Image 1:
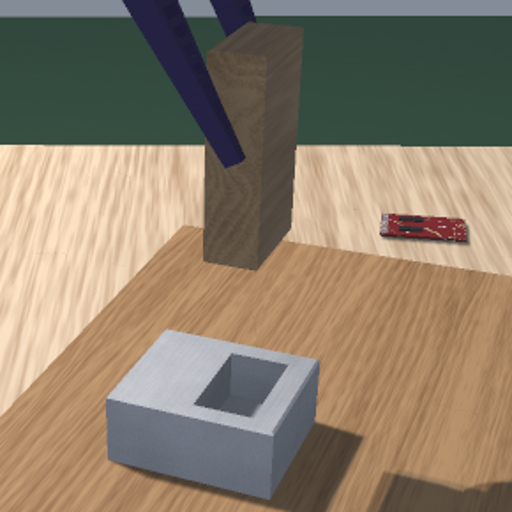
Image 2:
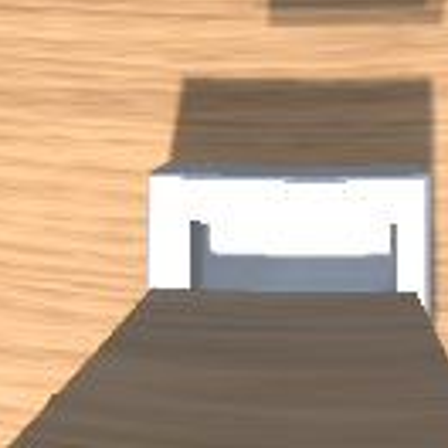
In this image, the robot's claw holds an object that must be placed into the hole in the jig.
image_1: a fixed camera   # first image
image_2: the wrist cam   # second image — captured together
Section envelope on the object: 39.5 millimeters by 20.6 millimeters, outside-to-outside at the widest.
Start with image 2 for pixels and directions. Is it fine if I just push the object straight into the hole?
Yes. It's lined up and straight, so guide it straight in.
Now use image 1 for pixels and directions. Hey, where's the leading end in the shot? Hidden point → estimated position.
[248, 245]
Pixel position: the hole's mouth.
[242, 384]
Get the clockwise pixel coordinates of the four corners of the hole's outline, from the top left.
[231, 353], [288, 364], [253, 418], [192, 404]
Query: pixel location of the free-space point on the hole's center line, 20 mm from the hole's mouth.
[243, 340]
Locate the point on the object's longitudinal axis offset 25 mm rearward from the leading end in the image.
[250, 181]
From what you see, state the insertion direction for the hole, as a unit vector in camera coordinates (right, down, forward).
[0.01, 0.84, 0.55]
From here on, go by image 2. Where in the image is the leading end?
[283, 351]
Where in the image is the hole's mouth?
[293, 277]
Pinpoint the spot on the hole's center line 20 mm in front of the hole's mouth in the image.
[290, 297]
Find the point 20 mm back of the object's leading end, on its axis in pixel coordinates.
[278, 390]
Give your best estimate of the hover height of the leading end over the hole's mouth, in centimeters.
6.00
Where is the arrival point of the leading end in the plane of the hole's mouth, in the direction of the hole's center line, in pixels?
[293, 277]
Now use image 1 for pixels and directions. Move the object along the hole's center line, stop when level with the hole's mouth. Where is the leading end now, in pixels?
[242, 384]
